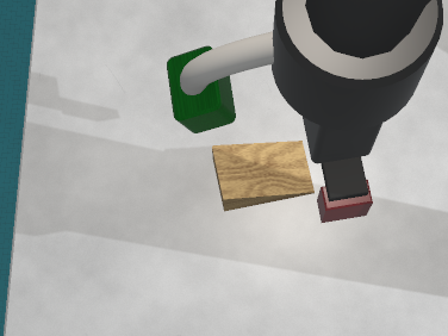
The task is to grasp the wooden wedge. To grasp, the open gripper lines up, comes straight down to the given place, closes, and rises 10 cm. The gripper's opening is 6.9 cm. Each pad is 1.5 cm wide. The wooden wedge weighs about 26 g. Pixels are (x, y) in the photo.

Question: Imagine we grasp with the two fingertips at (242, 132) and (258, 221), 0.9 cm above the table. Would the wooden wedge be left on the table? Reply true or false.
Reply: false
